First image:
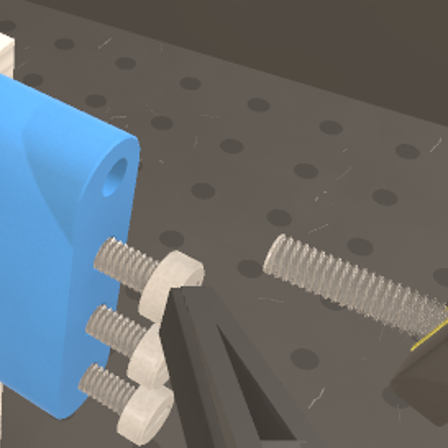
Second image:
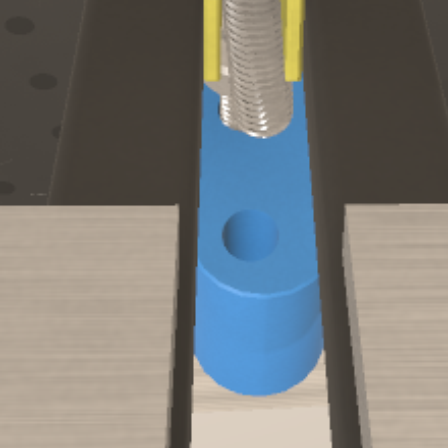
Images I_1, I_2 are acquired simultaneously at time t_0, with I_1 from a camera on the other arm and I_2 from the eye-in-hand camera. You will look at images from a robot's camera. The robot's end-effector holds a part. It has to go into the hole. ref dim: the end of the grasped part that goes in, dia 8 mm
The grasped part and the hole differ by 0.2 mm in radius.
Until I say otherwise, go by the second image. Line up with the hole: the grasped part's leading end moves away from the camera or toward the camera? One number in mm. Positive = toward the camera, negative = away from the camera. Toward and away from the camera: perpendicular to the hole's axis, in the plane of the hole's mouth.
-1.6
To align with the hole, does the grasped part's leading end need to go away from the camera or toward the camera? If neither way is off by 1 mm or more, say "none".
Away
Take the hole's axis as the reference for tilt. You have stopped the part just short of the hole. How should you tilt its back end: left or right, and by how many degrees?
Right, 3°
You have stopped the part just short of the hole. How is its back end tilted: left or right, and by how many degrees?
Left, 3°
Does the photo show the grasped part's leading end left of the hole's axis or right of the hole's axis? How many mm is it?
Right, 1.1 mm
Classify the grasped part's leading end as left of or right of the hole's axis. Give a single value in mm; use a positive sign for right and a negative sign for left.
1.1
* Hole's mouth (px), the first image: [114, 177]
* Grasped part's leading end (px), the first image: [272, 252]
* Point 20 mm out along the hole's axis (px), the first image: [205, 222]
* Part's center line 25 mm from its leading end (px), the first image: [413, 313]
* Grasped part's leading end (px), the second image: [263, 112]
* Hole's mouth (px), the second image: [250, 235]
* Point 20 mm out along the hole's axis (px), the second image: [252, 161]
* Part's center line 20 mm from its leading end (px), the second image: [256, 17]
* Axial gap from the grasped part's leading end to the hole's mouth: 34.0 mm
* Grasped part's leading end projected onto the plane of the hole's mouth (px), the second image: [257, 245]
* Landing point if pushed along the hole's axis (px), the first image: [112, 173]
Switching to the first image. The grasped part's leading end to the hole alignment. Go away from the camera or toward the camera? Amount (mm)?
Away, 1.9 mm
